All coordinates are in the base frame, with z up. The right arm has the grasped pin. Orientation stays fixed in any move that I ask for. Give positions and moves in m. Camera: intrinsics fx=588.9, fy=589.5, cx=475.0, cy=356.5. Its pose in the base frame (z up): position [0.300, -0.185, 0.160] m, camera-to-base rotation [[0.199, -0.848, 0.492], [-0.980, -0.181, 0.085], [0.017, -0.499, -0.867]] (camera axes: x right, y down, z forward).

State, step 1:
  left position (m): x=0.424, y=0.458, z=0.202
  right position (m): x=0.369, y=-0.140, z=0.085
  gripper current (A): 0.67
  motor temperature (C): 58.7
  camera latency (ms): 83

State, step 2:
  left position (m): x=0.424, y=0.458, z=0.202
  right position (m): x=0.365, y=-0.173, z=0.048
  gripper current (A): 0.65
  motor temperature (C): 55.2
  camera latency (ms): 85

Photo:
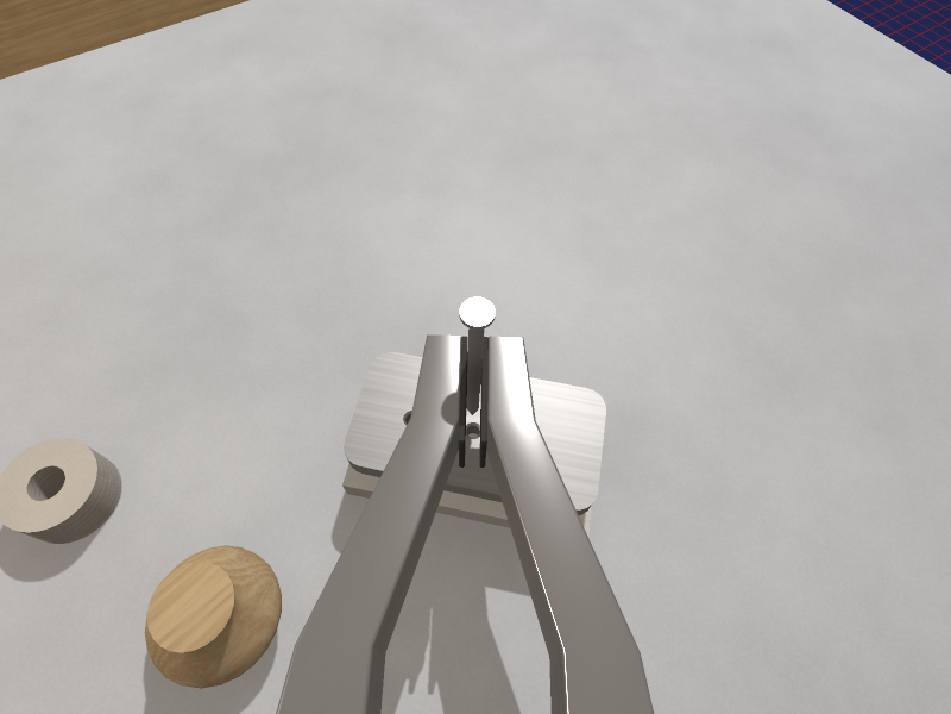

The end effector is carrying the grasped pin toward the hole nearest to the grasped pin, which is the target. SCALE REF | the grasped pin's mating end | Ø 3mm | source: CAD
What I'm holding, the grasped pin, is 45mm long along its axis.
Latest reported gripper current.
0.65 A
